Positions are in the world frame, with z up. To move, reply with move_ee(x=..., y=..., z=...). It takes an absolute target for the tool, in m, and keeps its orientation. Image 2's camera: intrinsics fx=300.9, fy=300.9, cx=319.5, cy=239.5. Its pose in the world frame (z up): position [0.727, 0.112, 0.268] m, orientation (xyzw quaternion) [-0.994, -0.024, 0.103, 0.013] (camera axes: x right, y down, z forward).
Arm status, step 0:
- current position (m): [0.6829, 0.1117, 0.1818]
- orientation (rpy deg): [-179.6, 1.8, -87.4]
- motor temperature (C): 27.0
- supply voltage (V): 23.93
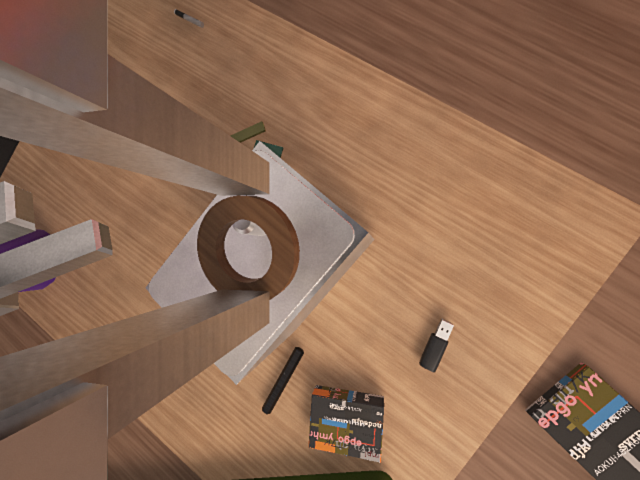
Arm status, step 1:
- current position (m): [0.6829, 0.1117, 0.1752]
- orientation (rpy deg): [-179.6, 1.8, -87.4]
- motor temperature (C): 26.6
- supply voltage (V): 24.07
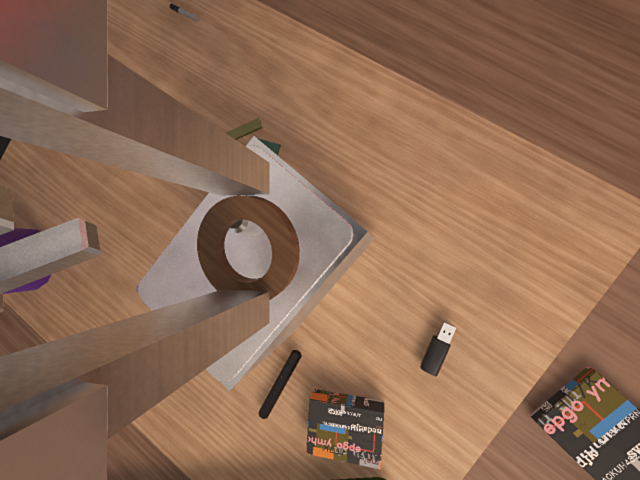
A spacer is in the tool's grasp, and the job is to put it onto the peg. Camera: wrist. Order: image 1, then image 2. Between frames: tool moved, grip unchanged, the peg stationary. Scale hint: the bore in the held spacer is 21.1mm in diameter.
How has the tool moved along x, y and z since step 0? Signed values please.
[0.0000, 0.0000, -0.0066]
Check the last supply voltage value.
24.07 V
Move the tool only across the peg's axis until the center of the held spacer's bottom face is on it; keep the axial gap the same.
move_ee(x=0.6732, y=0.1222, z=0.1752)
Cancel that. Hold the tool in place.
move_ee(x=0.6829, y=0.1117, z=0.1752)
